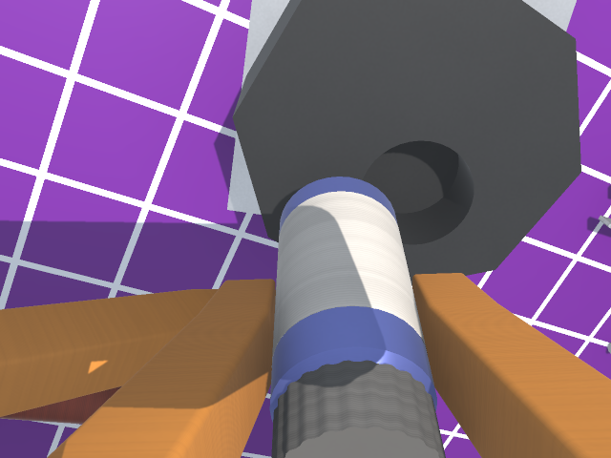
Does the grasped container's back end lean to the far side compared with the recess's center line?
yes
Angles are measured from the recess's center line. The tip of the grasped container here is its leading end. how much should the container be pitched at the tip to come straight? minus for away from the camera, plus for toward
-5°
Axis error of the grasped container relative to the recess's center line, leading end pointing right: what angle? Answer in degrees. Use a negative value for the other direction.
1
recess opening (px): [416, 194]
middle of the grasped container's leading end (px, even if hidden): [337, 223]
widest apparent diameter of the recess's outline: 116 px
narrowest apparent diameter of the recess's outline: 102 px
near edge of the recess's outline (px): [406, 142]
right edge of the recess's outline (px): [473, 182]
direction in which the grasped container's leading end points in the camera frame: [0.00, -0.54, 0.84]
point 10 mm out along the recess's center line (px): [423, 213]
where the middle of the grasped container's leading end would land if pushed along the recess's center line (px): [335, 203]
